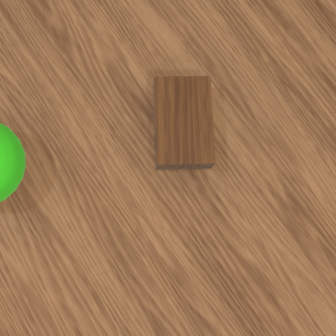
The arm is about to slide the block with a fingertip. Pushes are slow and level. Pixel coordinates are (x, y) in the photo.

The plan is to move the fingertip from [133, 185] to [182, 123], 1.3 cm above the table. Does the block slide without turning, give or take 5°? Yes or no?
No
